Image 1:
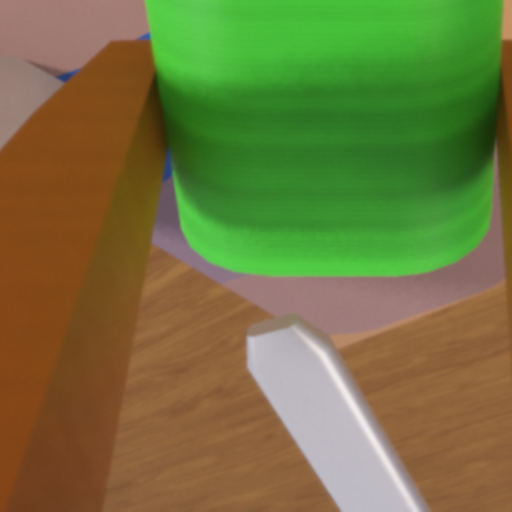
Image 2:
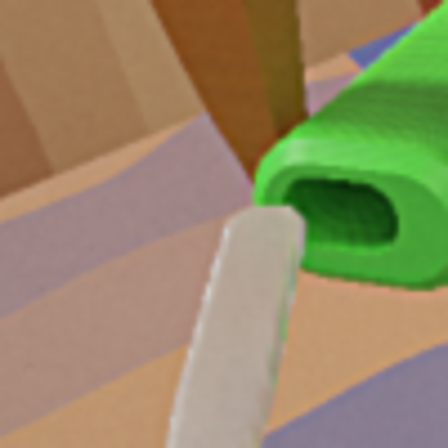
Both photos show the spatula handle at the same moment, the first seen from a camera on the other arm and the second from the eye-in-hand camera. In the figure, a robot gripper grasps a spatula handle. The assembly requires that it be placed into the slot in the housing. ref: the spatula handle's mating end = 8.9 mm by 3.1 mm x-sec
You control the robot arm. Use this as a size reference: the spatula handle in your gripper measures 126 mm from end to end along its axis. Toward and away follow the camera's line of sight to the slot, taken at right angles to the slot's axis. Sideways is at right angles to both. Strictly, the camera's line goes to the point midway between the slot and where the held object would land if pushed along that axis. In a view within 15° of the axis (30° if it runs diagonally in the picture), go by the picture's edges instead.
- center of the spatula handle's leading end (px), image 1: x=272, y=325
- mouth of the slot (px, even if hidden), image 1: x=316, y=230
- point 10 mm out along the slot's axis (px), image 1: x=321, y=306
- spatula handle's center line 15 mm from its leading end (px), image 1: x=333, y=423
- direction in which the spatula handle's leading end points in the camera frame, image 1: [-0.35, -0.78, -0.51]
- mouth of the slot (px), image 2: x=339, y=215
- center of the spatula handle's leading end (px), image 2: x=269, y=213
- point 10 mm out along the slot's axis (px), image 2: x=303, y=251
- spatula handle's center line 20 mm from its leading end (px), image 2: x=250, y=292
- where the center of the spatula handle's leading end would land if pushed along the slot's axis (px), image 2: x=303, y=182
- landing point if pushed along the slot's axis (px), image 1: x=265, y=256

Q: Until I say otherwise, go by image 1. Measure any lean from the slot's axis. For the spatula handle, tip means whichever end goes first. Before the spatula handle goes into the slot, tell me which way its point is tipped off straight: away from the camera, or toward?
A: Away

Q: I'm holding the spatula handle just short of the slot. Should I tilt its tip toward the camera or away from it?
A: Toward the camera.

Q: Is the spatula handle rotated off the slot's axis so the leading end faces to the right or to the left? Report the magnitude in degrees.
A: 20 degrees left

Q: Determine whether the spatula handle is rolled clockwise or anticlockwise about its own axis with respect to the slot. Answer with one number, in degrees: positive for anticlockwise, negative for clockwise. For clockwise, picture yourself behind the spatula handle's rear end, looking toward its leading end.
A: 0

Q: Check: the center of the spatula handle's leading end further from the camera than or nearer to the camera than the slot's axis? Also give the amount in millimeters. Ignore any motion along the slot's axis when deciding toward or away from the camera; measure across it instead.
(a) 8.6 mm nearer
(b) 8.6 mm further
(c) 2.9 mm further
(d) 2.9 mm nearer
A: d

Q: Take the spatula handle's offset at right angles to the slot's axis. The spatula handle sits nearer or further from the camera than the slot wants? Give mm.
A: Nearer, 2.9 mm.

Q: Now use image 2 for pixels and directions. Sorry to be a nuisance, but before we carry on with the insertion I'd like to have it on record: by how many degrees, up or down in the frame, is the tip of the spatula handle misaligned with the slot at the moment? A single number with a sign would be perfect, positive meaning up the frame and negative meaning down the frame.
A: +13°
